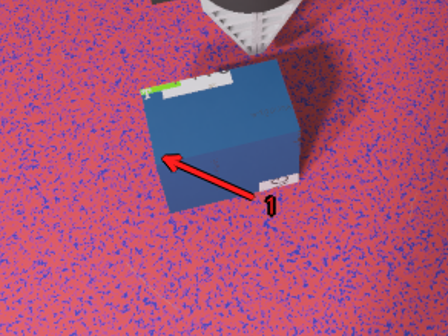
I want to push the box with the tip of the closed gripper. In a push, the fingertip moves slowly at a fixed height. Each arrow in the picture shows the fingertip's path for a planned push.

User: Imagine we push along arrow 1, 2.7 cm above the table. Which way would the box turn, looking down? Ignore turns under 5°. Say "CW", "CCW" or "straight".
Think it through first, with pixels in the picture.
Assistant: The push goes from (251, 196) to (165, 158).
In the picture, it goes mostly left.
The center of mass is at (222, 137). Projected to the push's height, it's at (223, 142).
The push's line passes below the center of mass.
Pushing left, below the center of mass, turns it clockwise.
Answer: CW
